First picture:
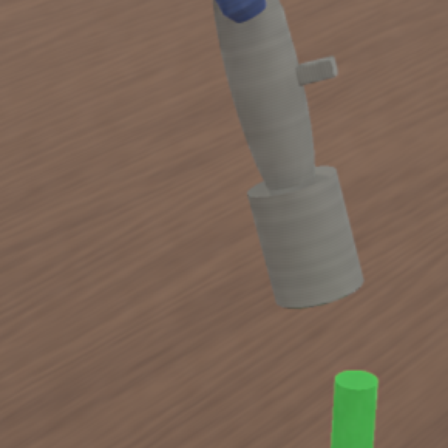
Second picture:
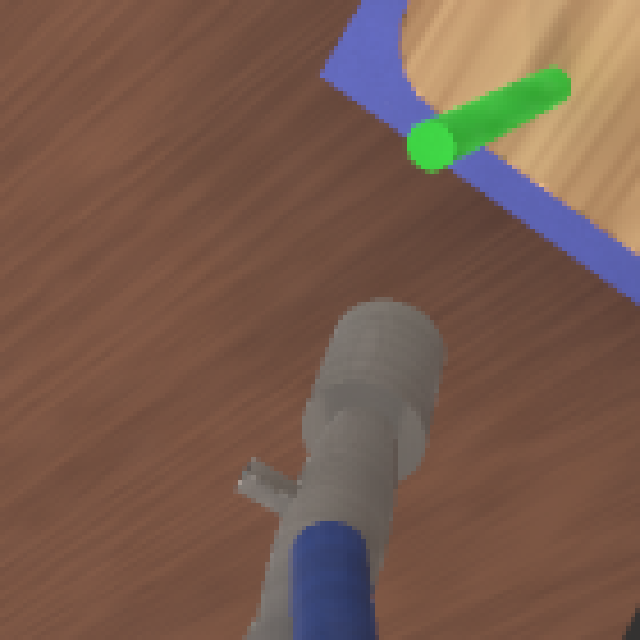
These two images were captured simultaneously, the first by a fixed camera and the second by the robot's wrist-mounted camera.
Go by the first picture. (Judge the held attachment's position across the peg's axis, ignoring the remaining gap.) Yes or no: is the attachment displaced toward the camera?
No

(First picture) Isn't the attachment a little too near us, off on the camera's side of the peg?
No

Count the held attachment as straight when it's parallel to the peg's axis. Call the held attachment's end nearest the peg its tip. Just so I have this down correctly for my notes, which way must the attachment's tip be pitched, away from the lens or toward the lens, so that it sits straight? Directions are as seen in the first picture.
Away

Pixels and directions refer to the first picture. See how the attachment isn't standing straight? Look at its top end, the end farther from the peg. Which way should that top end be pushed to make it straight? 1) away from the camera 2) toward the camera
2

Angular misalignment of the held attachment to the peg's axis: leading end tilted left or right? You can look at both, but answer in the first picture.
right

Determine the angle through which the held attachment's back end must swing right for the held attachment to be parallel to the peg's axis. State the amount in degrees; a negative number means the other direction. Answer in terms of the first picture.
17
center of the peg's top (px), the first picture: (356, 379)
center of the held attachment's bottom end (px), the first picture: (319, 292)
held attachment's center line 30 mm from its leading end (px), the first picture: (264, 77)
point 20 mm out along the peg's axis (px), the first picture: (366, 228)
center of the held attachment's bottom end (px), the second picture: (388, 347)
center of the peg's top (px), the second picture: (430, 146)
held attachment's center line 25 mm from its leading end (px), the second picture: (345, 495)
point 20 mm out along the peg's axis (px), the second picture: (352, 184)
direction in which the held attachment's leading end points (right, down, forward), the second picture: [0.26, -0.39, 0.89]
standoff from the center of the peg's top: 1.9 mm
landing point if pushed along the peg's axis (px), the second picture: (395, 342)
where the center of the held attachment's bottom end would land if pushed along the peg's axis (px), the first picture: (319, 305)
